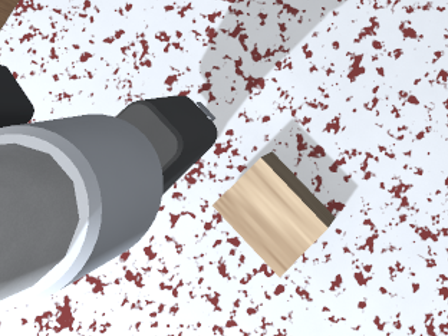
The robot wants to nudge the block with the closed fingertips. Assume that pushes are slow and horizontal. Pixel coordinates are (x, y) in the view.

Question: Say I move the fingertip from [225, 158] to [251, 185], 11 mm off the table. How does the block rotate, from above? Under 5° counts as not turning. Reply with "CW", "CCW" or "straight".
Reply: straight
